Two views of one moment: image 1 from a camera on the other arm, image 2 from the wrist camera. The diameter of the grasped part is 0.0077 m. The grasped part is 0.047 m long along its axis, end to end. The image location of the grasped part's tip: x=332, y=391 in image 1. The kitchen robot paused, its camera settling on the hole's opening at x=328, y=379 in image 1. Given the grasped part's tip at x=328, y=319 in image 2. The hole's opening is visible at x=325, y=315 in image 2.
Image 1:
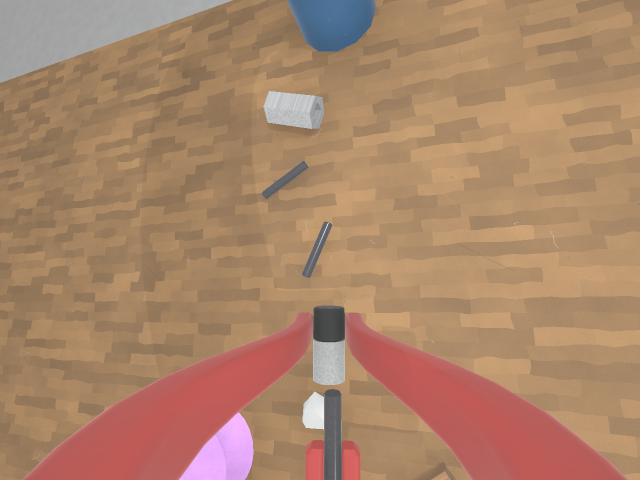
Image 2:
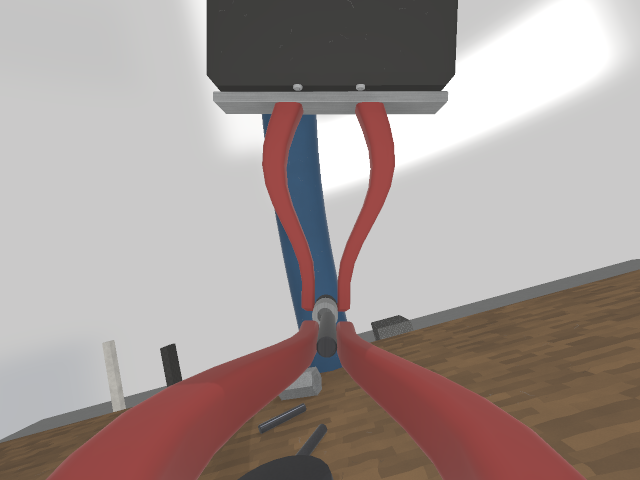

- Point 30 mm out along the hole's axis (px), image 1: x=328, y=451
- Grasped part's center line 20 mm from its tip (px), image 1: x=332, y=440
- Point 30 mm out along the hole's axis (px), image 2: x=323, y=330
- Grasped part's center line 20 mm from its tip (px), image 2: x=327, y=328
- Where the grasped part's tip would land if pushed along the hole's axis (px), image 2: x=328, y=316
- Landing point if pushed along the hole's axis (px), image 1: x=332, y=378
